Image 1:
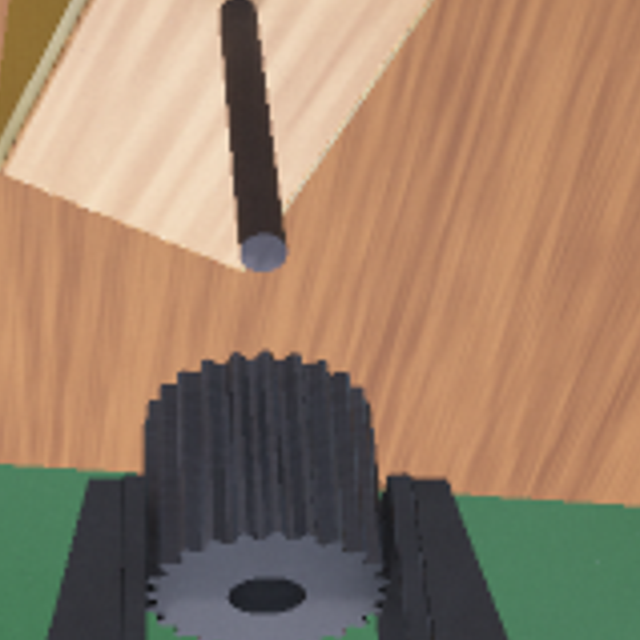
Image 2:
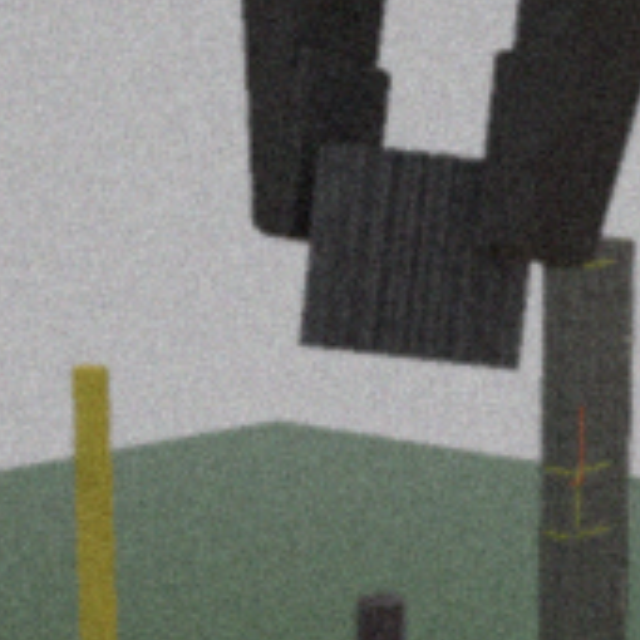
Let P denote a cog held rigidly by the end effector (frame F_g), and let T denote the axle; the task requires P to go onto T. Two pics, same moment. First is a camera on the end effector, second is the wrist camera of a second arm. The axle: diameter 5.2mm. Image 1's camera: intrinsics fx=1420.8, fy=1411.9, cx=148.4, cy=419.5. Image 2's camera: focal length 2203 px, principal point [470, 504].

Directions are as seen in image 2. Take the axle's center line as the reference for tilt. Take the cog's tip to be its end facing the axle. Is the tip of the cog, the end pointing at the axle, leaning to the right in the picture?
No
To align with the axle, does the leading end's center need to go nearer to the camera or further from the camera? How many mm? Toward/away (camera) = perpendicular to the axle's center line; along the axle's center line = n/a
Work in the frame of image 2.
Nearer, 0.3 mm
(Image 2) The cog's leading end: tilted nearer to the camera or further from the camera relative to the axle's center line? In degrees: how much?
Nearer, 8°
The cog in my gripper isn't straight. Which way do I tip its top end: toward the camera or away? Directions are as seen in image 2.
Toward the camera.
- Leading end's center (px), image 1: [257, 420]
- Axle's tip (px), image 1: [263, 253]
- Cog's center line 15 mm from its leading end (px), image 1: [264, 553]
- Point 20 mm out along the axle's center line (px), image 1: [276, 375]
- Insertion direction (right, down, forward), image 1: [-0.01, -0.69, 0.72]
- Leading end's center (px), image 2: [408, 358]
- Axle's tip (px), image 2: [380, 599]
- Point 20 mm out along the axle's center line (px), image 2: [380, 404]
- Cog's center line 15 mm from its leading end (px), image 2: [425, 207]
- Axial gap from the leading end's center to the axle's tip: 24.5 mm
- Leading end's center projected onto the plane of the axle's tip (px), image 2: [408, 599]
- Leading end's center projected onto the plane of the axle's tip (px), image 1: [243, 267]
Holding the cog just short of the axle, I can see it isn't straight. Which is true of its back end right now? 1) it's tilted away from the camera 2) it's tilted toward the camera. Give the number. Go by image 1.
1
